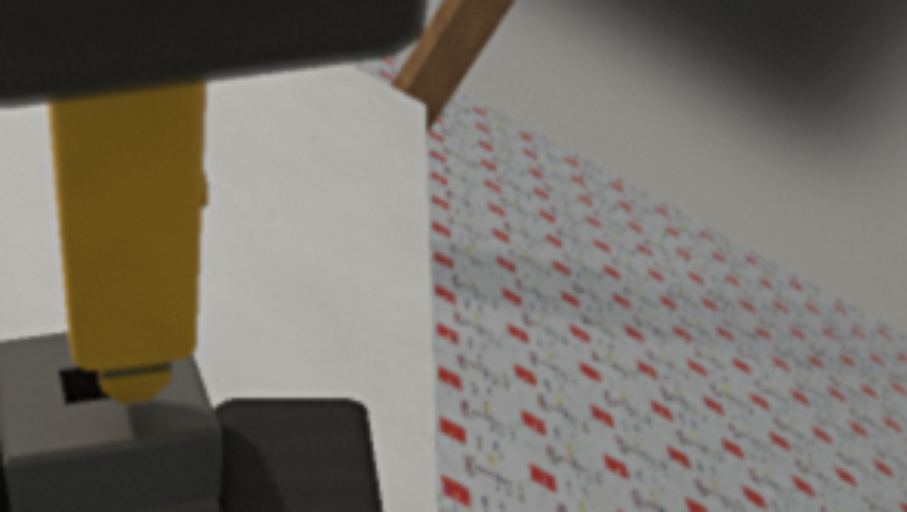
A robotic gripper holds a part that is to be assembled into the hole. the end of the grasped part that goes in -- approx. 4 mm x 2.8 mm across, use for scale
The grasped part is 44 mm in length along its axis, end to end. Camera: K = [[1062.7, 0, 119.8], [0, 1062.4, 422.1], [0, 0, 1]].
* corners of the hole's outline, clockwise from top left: [57, 370], [129, 359], [139, 394], [65, 405]
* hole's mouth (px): [98, 381]
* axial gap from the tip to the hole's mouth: 1 mm
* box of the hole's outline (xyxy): [57, 359, 139, 405]
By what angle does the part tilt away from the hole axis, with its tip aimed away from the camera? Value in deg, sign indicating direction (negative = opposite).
5.9
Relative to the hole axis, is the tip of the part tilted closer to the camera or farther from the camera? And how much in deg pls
farther, 5.9 degrees
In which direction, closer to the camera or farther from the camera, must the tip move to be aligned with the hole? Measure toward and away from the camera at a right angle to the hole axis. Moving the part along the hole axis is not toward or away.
farther
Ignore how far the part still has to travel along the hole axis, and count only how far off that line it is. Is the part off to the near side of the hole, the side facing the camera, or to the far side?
near
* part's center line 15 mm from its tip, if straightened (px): [123, 171]
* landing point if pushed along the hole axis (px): [133, 404]
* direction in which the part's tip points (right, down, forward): [0.03, 0.66, 0.75]
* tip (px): [133, 394]
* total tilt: 5.9 degrees
